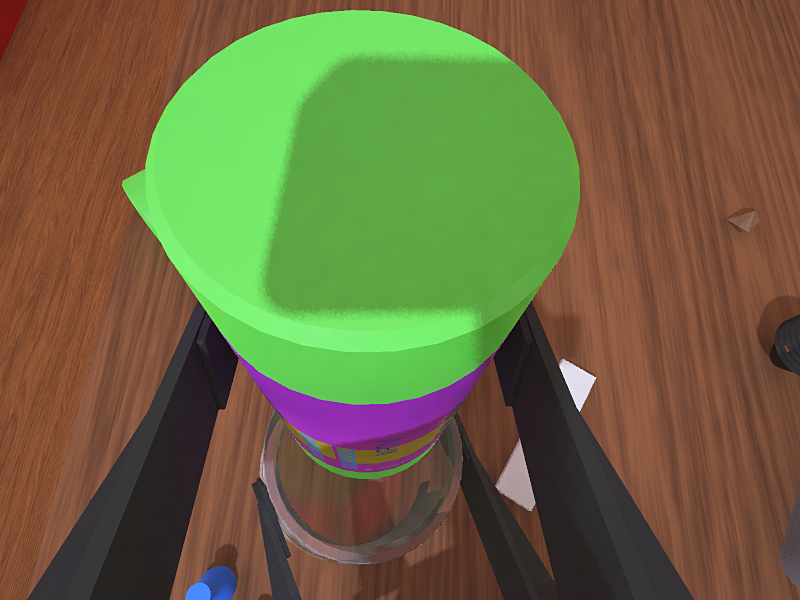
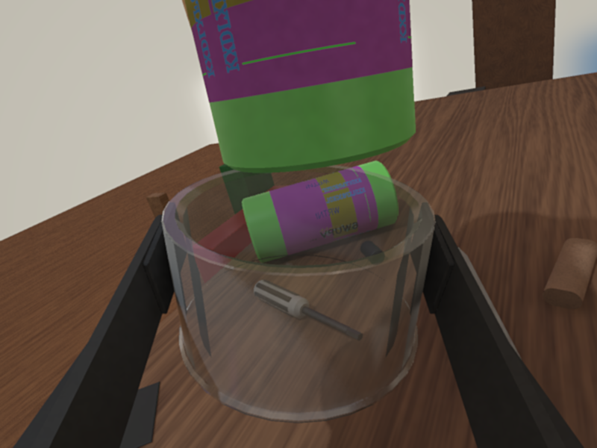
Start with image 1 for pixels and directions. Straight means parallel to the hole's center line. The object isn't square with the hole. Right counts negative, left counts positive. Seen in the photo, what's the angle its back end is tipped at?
11°

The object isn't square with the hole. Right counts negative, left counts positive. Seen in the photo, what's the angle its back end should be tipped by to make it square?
-11°

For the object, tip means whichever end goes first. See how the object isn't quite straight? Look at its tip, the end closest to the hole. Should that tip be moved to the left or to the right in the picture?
Left

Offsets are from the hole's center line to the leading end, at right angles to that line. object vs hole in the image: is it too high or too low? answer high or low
high

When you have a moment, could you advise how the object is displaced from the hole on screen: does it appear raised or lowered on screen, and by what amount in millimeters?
Raised, 20 mm

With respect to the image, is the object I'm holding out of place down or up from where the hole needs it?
up

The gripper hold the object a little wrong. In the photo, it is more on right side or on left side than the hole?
Left side
